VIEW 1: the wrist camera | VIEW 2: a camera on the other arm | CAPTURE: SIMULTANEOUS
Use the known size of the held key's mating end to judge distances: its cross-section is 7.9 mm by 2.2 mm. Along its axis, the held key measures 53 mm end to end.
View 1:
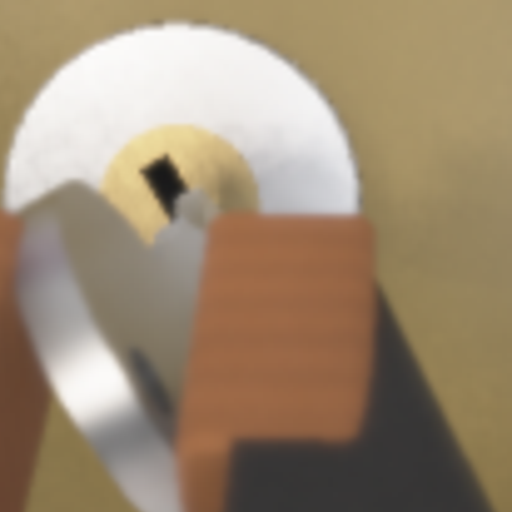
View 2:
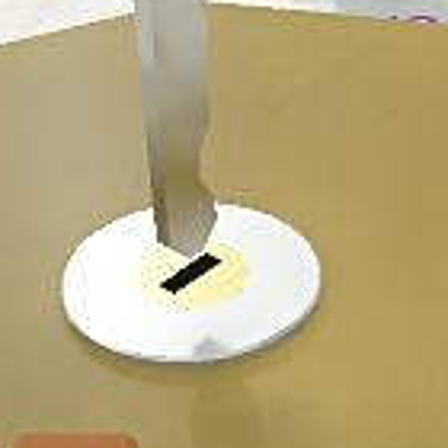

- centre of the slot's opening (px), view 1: (179, 204)
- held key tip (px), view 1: (215, 227)
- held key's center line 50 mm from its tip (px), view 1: (121, 400)
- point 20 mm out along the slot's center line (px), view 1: (146, 248)
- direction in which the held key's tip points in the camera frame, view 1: [0.00, -0.04, 1.00]
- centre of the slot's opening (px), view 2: (190, 273)
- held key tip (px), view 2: (189, 251)
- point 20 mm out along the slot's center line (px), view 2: (179, 124)
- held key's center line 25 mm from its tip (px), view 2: (174, 46)
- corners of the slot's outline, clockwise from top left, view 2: (156, 285), (206, 252), (224, 261), (174, 295)
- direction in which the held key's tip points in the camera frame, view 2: [0.06, 0.80, 0.60]
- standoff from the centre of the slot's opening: 5.9 mm
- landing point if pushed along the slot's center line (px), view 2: (192, 292)
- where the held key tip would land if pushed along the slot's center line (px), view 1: (222, 215)
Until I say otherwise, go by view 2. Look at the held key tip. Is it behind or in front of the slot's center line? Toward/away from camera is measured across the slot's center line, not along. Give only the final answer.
in front
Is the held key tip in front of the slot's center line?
yes
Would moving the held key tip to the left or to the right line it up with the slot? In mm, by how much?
0.0 mm
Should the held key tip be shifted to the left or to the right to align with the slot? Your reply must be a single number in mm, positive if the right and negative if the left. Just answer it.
0.0
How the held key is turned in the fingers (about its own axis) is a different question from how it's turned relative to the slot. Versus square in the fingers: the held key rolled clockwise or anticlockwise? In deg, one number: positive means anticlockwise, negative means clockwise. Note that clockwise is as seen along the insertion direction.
30
